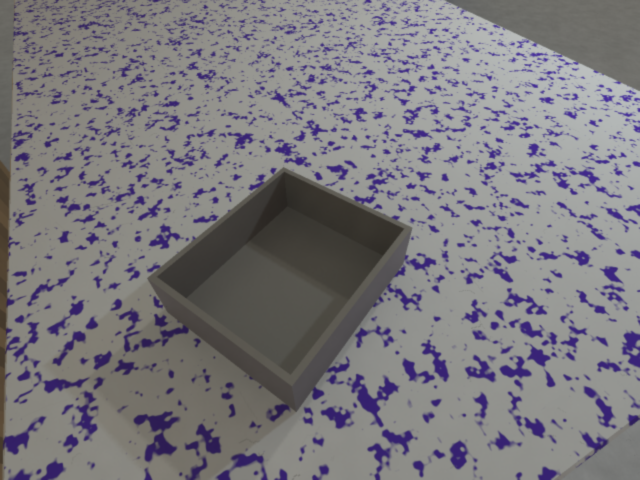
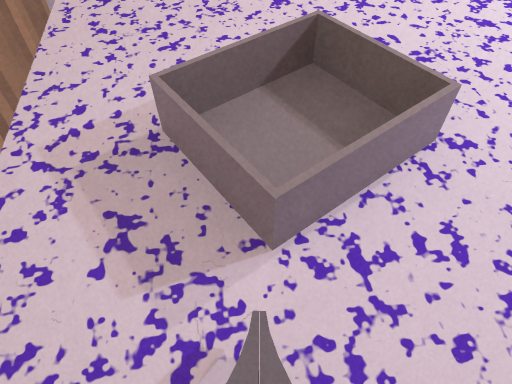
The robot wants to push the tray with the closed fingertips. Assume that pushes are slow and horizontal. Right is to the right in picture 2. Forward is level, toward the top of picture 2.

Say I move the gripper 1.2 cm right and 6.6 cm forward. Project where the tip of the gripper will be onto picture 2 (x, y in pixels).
(281, 189)

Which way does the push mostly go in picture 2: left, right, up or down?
up

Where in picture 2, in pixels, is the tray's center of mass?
(298, 118)

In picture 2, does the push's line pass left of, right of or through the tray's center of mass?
Through it

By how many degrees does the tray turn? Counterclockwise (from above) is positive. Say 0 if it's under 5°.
0
